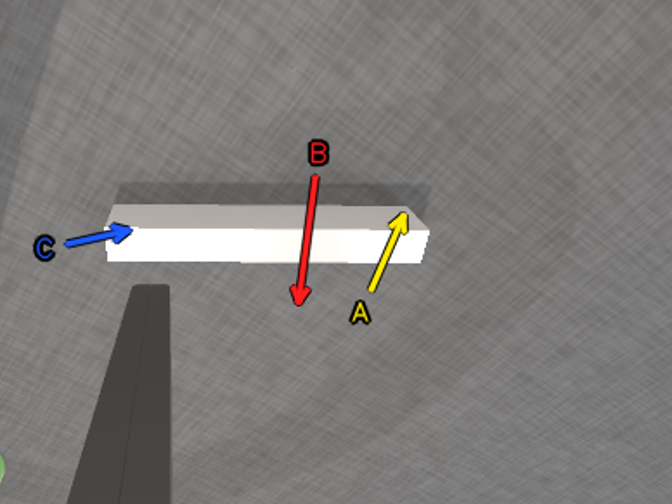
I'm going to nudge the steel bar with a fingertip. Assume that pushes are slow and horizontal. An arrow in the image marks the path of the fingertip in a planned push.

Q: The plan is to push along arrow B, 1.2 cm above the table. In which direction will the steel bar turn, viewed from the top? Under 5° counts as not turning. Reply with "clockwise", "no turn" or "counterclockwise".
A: clockwise
